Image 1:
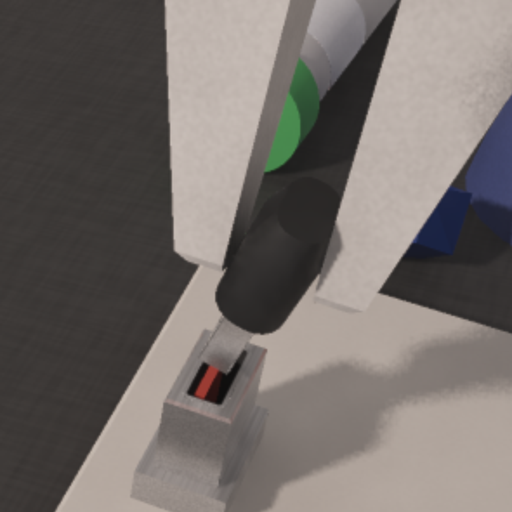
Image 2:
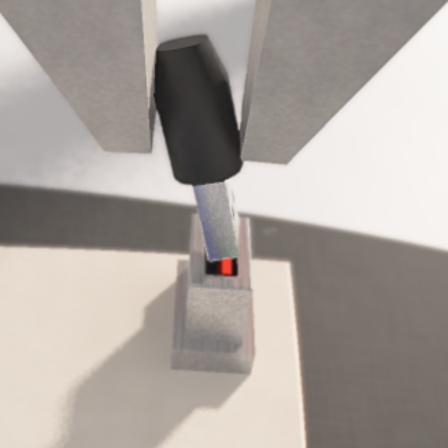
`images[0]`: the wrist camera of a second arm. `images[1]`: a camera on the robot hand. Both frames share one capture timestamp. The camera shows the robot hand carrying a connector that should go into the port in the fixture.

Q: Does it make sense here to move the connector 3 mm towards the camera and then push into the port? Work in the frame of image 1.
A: No. Tilt the connector's tail end 12° left and 17° away from the camera, pivoting on its tip. Then make that move, and push it straight in.
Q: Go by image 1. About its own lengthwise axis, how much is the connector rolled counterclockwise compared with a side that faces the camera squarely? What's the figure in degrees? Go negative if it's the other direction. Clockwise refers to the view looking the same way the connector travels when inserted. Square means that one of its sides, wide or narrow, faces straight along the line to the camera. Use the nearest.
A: +4
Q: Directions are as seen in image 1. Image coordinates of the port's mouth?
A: (217, 372)
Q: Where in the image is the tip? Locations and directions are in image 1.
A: (228, 335)
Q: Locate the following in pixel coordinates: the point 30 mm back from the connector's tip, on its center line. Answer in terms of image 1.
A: (309, 210)
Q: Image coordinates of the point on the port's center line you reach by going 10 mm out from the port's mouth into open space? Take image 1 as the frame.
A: (229, 316)
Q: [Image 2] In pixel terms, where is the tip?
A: (224, 240)
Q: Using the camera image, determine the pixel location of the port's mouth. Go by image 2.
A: (221, 248)
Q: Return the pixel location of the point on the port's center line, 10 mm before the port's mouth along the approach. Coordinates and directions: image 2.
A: (227, 198)
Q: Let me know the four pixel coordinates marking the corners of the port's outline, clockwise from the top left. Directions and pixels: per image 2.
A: (205, 221), (236, 223), (238, 277), (204, 275)
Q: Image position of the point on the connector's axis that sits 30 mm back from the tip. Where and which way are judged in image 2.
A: (182, 43)
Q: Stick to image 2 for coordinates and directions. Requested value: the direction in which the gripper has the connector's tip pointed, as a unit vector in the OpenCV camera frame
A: [0.23, 0.76, 0.60]
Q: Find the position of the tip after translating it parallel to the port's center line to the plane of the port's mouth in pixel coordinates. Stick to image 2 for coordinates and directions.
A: (221, 261)
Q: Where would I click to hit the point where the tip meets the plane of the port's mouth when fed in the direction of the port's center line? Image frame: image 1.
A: (223, 359)
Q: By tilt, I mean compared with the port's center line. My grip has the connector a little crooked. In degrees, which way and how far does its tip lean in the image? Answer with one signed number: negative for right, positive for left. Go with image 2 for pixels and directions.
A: -16°
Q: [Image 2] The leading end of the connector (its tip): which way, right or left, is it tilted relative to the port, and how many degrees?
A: Right, 16°
